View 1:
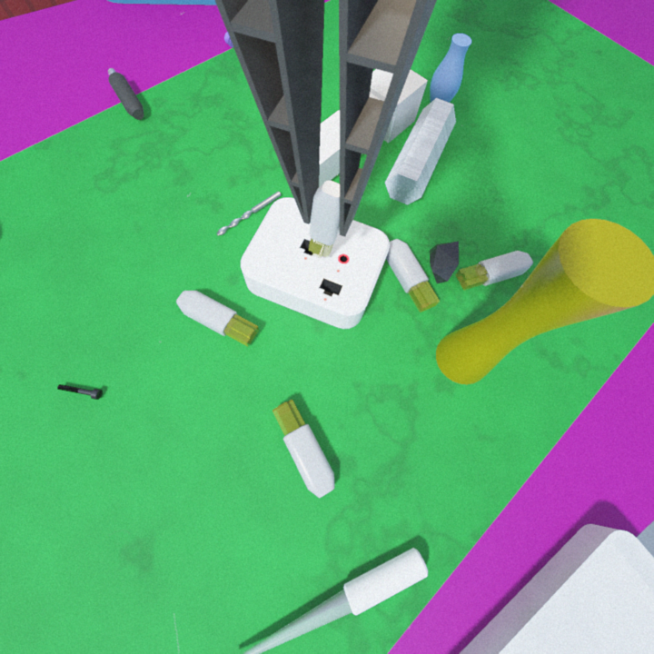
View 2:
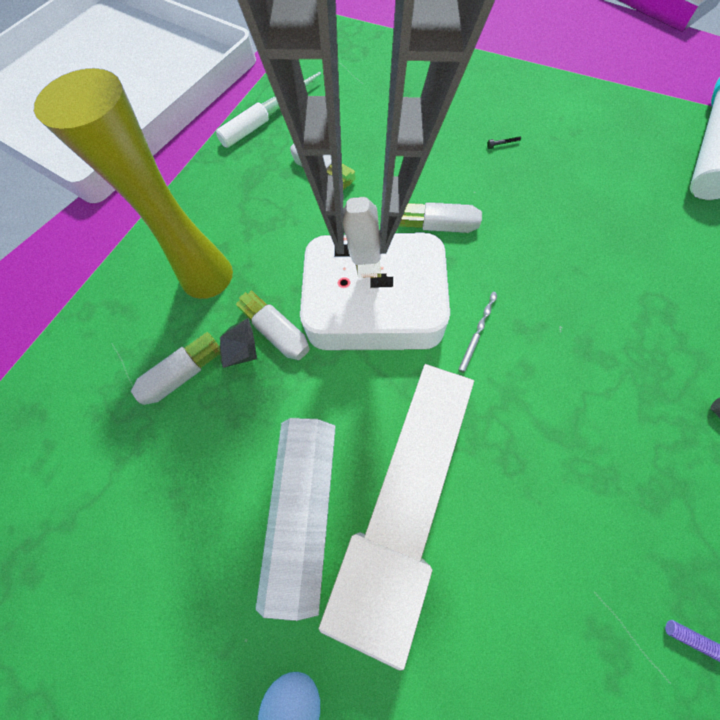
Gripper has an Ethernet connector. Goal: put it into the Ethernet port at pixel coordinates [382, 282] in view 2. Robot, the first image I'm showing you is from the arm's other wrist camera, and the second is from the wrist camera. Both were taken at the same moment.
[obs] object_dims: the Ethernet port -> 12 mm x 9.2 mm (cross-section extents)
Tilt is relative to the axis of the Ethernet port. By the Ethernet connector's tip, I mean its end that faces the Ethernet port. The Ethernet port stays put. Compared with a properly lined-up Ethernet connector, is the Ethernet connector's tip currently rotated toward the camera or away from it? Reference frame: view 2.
The tip is rotated 2° away from the camera.
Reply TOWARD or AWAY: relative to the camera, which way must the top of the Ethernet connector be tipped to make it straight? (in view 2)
AWAY
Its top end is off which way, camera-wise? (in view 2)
Toward the camera.
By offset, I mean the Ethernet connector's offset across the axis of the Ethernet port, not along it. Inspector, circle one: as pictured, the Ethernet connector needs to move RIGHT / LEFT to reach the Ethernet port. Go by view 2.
Right
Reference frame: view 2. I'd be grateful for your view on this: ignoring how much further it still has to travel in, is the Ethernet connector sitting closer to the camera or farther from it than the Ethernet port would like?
farther
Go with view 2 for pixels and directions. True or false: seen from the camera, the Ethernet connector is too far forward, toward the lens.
False
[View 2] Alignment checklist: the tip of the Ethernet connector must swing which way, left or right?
left
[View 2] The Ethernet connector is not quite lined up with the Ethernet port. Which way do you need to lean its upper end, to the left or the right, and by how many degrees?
To the right, 4°
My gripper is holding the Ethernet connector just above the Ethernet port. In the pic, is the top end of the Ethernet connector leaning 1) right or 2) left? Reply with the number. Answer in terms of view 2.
2
